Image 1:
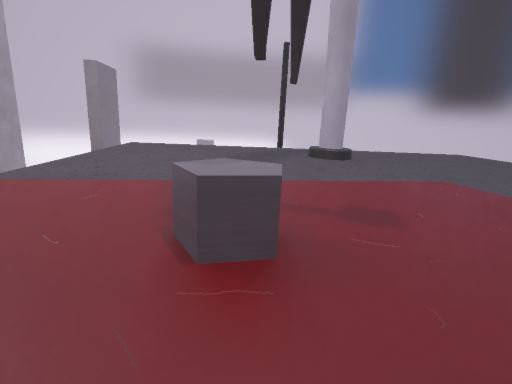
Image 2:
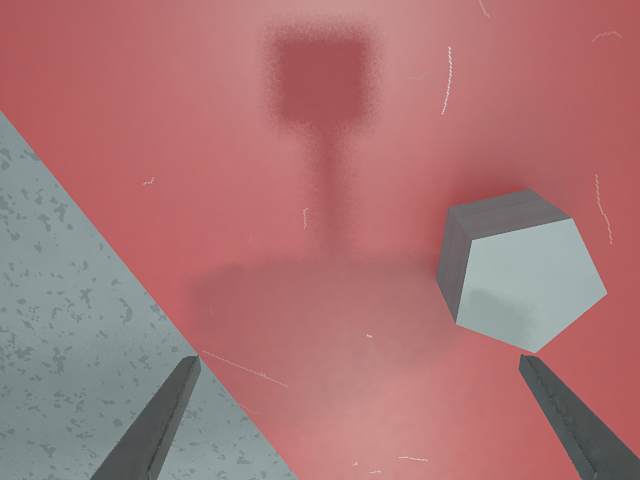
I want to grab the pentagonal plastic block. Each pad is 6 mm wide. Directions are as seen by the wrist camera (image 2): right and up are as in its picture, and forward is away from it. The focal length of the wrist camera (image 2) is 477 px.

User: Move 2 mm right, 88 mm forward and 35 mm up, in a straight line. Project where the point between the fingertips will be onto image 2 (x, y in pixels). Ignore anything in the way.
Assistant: (348, 243)

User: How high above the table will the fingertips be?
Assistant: 6 mm

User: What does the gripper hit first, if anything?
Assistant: The pentagonal plastic block

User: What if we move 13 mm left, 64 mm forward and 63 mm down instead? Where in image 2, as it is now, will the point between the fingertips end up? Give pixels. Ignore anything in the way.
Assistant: (316, 469)

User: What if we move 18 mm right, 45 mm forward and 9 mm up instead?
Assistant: (395, 310)

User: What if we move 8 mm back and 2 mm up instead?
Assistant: (360, 360)

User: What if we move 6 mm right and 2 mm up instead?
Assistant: (378, 354)
